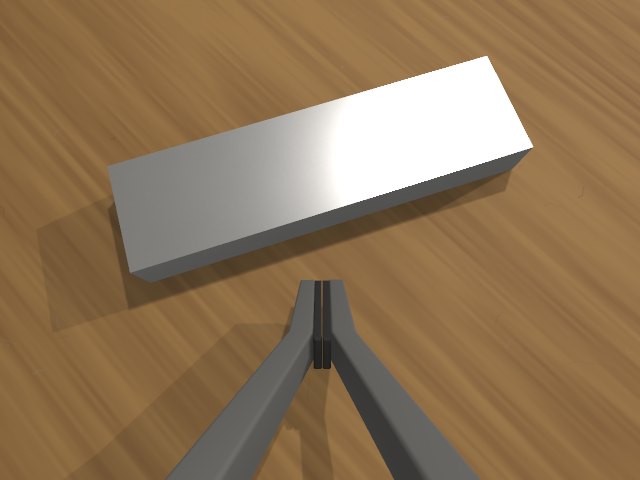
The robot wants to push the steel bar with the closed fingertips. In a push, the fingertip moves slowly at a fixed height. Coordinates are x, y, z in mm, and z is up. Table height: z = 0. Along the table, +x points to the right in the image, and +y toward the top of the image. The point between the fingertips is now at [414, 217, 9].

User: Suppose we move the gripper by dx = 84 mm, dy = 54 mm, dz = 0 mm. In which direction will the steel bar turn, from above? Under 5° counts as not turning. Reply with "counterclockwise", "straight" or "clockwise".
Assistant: straight

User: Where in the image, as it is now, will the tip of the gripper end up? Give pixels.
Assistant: [574, 129]
